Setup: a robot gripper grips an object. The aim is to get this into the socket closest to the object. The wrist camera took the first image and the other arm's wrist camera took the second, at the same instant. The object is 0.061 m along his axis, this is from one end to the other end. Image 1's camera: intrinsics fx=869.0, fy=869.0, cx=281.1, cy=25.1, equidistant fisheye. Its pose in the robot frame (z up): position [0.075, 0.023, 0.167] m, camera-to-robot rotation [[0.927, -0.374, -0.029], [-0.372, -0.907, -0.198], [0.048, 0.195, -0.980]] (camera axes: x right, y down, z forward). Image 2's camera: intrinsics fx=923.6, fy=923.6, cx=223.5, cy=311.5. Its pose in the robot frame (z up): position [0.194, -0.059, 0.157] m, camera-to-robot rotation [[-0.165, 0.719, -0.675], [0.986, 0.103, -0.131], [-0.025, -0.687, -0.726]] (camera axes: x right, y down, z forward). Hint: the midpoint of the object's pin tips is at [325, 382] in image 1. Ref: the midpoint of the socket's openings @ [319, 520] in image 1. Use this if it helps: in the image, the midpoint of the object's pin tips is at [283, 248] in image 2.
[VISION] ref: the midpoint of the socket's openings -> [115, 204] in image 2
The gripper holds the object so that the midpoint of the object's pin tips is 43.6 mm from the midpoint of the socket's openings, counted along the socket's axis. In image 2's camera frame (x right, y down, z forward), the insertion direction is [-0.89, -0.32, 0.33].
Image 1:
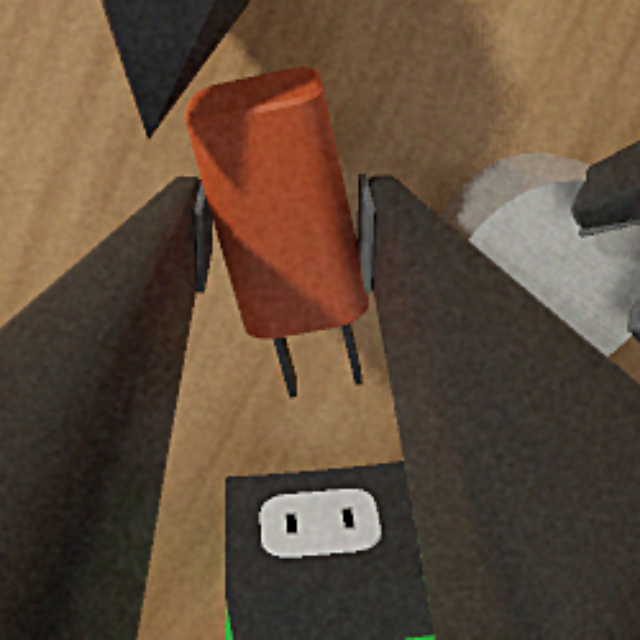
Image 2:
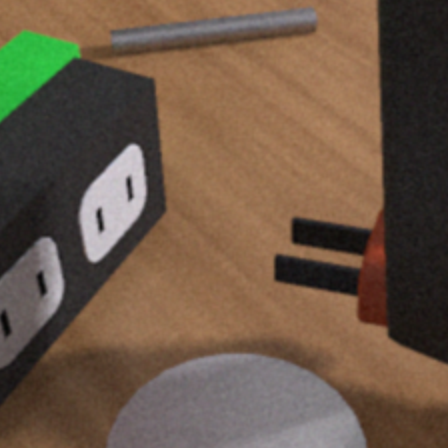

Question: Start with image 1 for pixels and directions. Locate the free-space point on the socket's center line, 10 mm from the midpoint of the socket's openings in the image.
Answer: [317, 489]

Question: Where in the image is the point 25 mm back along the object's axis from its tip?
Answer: [298, 277]

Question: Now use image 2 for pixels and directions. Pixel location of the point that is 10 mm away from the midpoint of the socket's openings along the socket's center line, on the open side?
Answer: [152, 216]

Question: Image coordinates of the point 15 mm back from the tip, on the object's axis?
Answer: [354, 260]

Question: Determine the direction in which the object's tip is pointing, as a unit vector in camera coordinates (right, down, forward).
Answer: [-0.95, -0.19, 0.27]

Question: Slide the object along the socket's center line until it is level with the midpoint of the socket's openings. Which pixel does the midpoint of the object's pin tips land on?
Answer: [106, 190]

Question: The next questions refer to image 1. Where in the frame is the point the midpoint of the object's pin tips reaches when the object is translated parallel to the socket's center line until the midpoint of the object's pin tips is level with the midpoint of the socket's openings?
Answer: [333, 537]

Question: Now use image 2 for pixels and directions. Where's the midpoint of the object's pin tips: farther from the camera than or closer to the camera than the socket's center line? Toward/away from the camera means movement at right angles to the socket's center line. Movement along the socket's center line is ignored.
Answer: closer

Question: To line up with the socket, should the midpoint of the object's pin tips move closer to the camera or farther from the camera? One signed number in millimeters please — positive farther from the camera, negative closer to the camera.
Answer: 6

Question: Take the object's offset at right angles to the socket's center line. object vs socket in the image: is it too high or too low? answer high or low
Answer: high

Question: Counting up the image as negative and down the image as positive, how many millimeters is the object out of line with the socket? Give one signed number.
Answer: -2 mm

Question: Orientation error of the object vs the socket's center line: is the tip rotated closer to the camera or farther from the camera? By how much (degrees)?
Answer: 4.4° closer

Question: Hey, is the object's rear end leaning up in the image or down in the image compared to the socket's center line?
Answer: up

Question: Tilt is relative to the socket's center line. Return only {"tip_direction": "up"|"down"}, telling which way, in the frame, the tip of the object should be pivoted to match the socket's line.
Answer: {"tip_direction": "up"}
